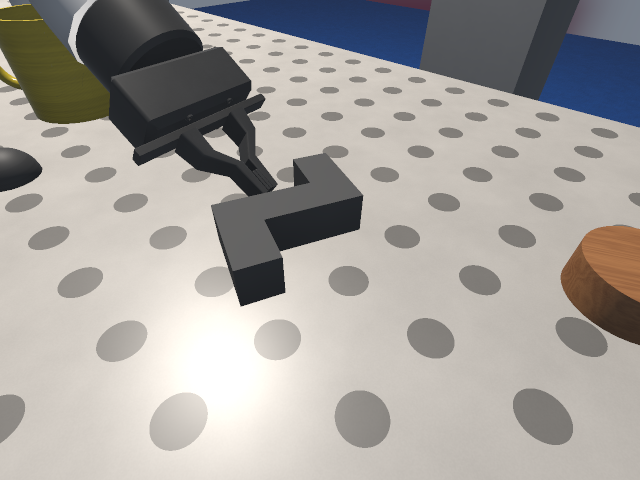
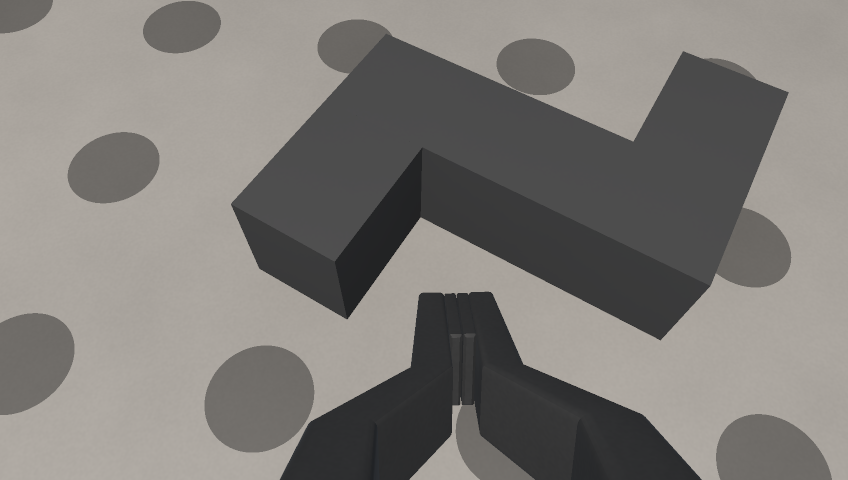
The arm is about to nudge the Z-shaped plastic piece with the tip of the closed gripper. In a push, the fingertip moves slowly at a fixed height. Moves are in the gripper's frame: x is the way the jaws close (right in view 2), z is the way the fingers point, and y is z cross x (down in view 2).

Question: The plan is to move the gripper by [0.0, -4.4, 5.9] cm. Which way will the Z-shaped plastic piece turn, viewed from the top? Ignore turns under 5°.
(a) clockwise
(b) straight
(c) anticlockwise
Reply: a
